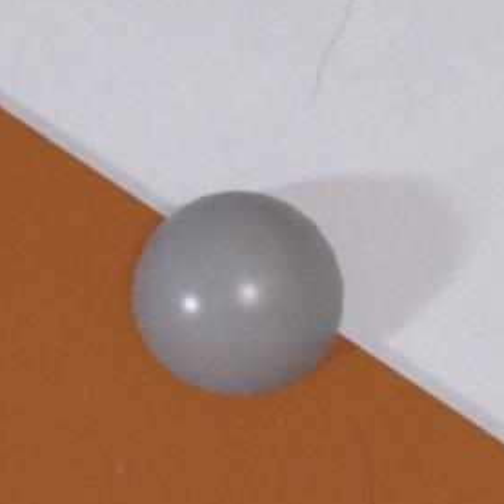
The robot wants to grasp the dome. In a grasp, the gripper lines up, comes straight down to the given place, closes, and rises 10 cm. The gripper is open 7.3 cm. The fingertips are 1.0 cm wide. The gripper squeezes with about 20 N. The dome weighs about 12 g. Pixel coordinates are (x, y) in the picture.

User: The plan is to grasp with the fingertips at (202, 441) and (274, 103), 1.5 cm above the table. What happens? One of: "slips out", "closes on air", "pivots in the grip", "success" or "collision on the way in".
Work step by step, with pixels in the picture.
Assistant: Way in: clear.
The fingers overlap it by 0.6 cm from their tips.
They meet a corner or a slope.
That's too steep for friction to hold.
Answer: slips out
